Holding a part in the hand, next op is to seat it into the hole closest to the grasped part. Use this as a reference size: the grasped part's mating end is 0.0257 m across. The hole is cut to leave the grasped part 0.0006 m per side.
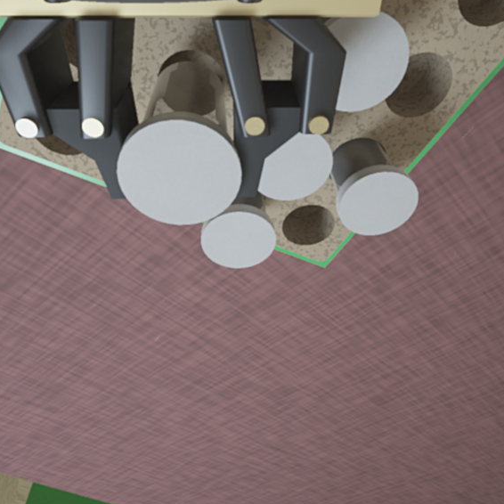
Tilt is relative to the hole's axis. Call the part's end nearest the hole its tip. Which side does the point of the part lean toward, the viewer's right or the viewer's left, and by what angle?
The viewer's left, 2°
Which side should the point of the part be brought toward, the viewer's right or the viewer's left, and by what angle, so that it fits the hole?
The viewer's right, 2°
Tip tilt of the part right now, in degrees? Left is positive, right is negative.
+2°
